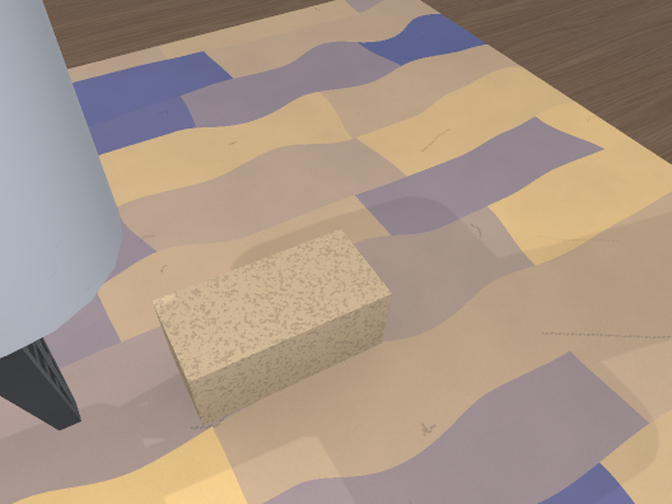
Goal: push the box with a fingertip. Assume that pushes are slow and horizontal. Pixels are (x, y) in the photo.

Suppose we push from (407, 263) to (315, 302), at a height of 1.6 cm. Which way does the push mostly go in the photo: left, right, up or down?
left

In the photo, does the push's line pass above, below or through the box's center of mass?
Through it

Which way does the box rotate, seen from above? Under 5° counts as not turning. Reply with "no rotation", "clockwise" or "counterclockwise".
no rotation
